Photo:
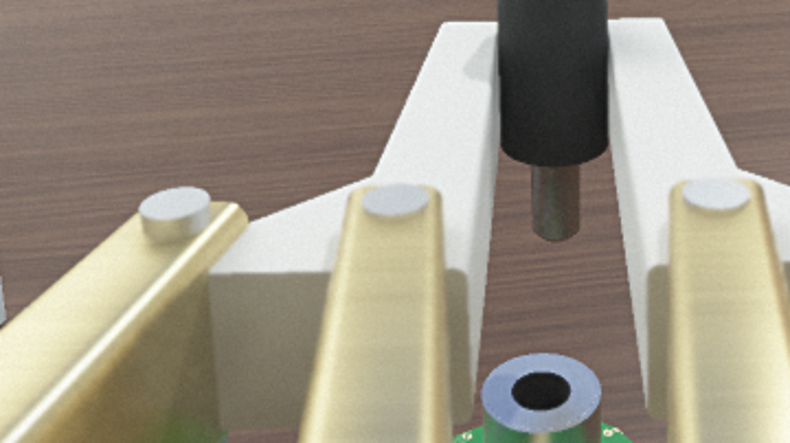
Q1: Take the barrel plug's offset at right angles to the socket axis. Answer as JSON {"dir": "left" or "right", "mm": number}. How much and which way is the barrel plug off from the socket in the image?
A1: {"dir": "right", "mm": 2}
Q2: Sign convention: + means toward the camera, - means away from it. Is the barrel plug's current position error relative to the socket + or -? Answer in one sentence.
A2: The error is -.
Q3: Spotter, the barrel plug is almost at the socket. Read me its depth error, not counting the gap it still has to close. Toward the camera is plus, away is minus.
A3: -11 mm
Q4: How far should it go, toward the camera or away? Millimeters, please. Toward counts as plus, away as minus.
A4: +11 mm
